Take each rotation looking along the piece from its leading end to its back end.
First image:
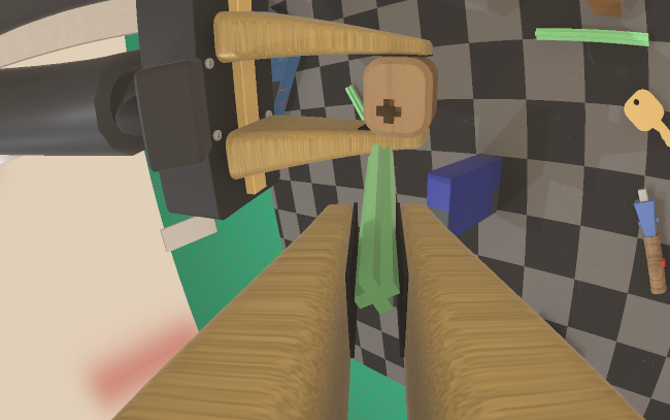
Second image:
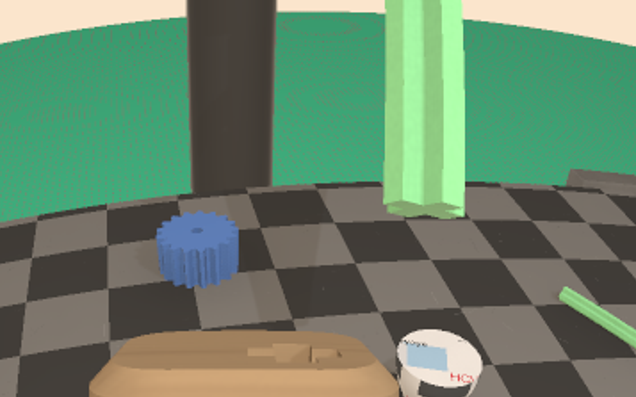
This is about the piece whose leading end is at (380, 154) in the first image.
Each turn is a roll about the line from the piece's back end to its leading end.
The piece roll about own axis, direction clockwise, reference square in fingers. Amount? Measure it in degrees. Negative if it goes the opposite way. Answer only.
27
